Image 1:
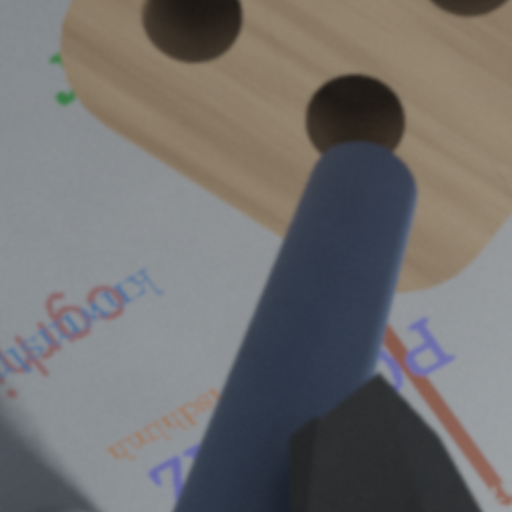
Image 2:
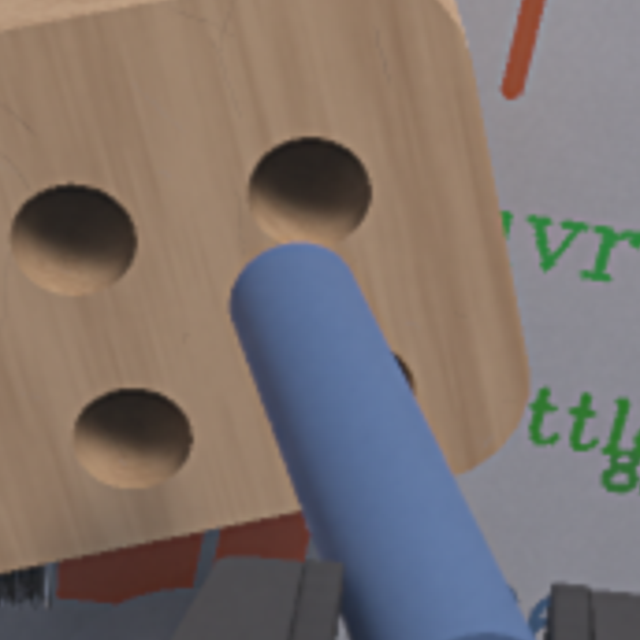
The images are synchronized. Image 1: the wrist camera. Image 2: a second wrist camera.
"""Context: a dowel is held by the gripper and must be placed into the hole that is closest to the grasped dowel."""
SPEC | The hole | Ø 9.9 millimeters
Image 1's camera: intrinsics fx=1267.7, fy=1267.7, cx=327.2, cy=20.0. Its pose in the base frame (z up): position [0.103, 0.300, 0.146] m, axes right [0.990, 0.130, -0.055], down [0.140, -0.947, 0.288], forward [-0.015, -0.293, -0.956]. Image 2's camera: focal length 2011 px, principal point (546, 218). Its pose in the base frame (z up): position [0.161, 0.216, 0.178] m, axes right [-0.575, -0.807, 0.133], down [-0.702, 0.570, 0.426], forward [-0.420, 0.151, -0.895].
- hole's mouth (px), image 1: (355, 121)
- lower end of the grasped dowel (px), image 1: (362, 190)
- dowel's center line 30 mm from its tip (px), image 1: (282, 437)
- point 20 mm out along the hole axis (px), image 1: (346, 209)
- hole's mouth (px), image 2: (309, 193)
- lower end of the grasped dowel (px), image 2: (293, 300)
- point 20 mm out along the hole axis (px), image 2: (317, 309)
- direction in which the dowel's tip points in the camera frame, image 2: [-0.31, -0.43, 0.85]
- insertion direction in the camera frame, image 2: [-0.13, -0.43, 0.89]
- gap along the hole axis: 18.7 mm
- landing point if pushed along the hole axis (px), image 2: (288, 192)
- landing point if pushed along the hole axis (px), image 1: (368, 111)
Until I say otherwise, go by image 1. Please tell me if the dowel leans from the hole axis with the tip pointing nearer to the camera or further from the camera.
nearer
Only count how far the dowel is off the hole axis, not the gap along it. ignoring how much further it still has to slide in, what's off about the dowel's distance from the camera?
it's too close
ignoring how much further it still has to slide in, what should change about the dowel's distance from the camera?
make it farther
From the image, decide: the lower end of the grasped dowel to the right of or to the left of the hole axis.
right
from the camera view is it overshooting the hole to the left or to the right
to the right
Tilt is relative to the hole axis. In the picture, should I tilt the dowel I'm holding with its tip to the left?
Yes
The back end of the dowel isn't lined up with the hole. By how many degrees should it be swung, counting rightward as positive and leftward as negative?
+7°
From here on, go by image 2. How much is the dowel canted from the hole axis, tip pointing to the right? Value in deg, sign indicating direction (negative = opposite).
-10
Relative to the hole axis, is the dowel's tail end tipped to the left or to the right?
right
